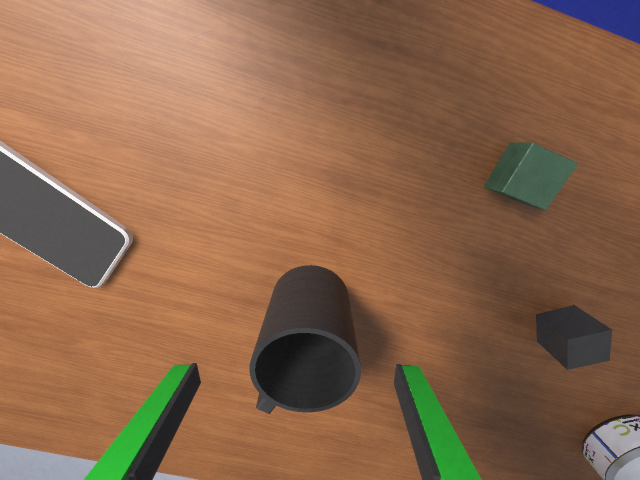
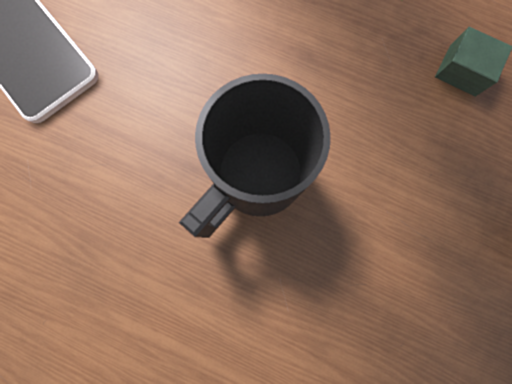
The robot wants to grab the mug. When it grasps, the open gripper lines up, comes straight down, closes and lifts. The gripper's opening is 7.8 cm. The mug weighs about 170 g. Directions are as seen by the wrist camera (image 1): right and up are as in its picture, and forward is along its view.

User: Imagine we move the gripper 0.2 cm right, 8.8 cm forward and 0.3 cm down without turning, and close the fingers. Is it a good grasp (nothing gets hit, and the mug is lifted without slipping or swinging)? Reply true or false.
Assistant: true
